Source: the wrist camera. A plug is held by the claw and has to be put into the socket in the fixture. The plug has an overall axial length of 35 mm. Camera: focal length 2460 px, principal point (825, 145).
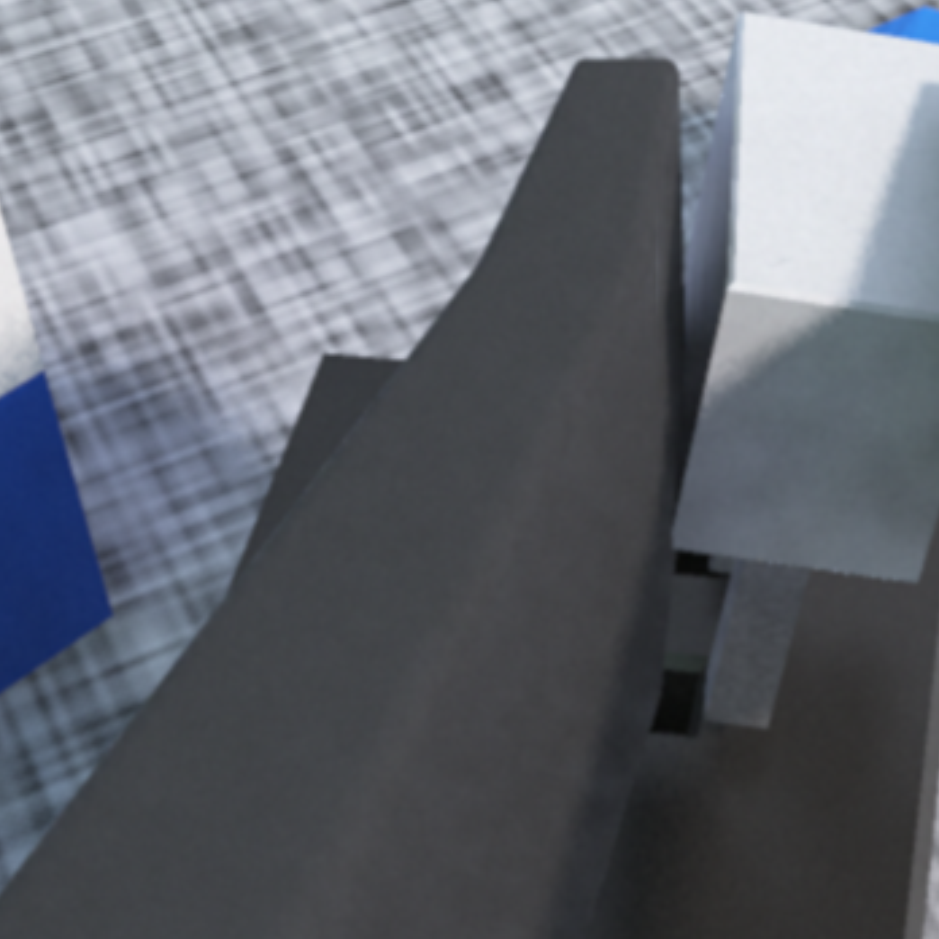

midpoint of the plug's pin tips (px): (738, 624)
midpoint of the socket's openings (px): (672, 613)
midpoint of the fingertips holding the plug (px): (825, 261)
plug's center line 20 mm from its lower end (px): (803, 369)
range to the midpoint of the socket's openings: 15.3 cm
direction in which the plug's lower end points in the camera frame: [-0.20, 0.81, 0.55]
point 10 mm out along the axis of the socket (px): (665, 500)
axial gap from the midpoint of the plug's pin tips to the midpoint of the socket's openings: 2.2 mm
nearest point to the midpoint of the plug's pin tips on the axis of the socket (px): (670, 589)
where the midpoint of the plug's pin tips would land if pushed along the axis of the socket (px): (739, 648)

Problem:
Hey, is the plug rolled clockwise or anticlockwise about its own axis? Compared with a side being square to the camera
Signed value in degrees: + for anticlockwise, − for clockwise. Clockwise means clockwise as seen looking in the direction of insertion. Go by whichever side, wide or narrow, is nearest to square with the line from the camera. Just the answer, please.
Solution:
9.2

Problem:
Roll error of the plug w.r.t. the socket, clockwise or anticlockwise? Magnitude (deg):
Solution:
7.0° anticlockwise

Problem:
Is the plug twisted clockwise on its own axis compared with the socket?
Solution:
no

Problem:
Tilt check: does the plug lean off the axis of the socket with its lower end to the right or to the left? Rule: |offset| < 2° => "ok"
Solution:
left

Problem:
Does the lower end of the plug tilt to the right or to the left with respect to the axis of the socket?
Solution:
left

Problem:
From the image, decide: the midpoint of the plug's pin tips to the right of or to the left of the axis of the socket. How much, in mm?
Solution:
3.9 mm right

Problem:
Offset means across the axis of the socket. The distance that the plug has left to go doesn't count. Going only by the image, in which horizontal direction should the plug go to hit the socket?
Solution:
Leftward

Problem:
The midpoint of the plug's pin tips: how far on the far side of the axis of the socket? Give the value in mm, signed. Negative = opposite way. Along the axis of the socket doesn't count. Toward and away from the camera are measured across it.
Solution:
-3.0

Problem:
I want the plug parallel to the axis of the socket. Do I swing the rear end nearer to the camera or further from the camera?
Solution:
nearer

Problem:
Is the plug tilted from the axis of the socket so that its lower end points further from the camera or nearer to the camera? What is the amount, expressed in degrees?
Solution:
4.0° nearer
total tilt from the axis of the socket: 12.4°
